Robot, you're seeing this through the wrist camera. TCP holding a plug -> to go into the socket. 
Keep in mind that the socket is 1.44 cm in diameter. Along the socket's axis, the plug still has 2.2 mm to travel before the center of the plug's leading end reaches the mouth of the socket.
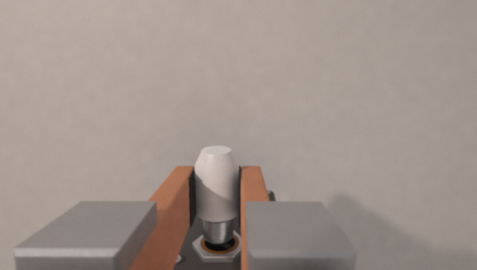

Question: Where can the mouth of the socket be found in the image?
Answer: (219, 242)
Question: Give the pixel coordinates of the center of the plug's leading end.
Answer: (218, 238)
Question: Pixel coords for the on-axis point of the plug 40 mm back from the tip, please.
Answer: (216, 156)
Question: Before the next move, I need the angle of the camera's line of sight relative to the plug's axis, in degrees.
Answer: 57°
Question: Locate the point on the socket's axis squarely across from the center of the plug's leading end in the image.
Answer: (219, 238)
